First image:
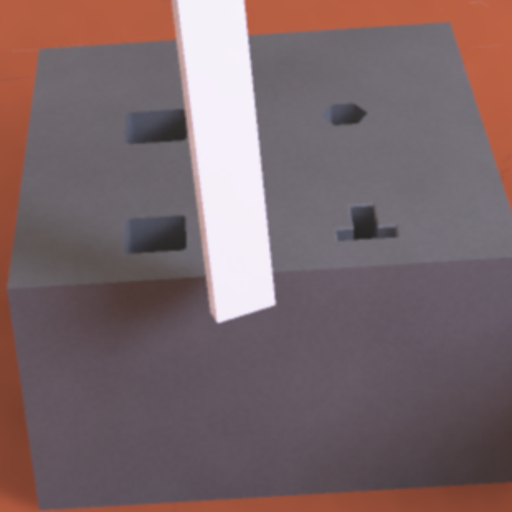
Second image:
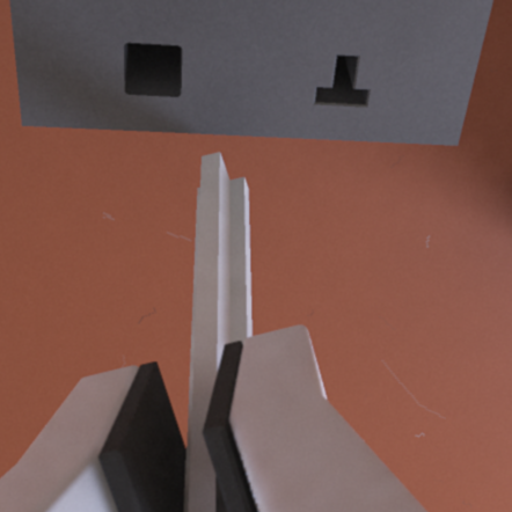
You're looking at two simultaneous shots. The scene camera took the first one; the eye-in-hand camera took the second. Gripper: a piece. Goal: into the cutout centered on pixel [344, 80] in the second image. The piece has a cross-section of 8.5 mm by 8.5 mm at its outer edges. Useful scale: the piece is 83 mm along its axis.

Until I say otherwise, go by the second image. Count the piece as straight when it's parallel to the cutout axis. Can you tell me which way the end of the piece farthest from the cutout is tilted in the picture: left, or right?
Left
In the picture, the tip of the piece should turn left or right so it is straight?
left
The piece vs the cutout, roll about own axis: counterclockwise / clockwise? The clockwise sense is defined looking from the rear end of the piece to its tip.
Counterclockwise
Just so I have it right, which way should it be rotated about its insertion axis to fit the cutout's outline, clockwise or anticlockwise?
Clockwise
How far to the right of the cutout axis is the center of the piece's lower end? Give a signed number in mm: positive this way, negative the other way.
-23.2
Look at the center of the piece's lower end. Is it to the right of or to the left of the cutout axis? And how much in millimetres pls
Left, 23.2 mm
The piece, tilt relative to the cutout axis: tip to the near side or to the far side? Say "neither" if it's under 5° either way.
neither
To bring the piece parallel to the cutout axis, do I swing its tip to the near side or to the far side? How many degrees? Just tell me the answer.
Near side, 1°
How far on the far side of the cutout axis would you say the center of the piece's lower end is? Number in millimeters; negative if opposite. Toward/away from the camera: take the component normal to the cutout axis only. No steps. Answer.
13.7
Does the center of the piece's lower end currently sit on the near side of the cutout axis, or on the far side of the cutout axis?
Far side
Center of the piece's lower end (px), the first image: (234, 297)
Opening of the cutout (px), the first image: (364, 221)
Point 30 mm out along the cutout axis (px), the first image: (360, 42)
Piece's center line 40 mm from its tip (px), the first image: (205, 41)
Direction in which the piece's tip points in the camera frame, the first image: [0.11, 0.88, 0.46]
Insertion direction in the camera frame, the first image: [0.07, 0.88, 0.48]
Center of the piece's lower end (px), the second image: (218, 174)
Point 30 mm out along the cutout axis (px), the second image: (369, 185)
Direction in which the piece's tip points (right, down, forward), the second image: [-0.06, -0.68, 0.73]
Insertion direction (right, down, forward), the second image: [-0.10, -0.69, 0.71]
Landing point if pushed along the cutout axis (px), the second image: (217, 170)
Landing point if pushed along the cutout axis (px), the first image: (235, 305)
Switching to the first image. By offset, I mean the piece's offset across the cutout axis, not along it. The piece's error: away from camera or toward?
Toward the camera.
